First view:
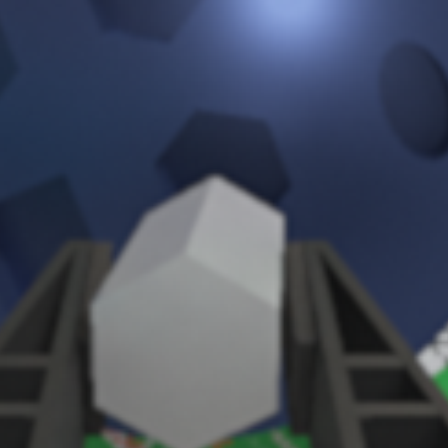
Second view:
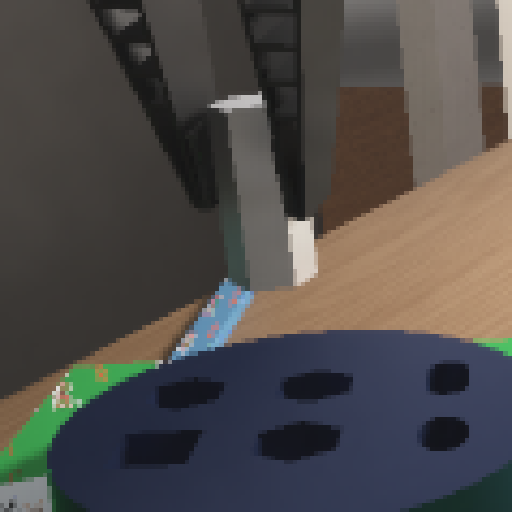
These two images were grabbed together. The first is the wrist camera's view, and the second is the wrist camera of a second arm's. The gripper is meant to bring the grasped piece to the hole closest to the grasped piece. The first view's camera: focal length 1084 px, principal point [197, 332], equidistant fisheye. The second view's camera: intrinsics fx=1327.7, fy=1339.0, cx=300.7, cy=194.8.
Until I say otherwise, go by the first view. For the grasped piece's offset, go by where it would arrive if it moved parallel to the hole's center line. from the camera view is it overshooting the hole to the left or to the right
to the right
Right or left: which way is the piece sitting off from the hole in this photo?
right
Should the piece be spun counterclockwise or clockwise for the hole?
Counterclockwise
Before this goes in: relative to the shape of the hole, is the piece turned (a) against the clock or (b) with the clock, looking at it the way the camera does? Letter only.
b
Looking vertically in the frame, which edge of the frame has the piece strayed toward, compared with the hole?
The bottom edge
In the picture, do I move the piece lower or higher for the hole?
Move it higher in the picture.
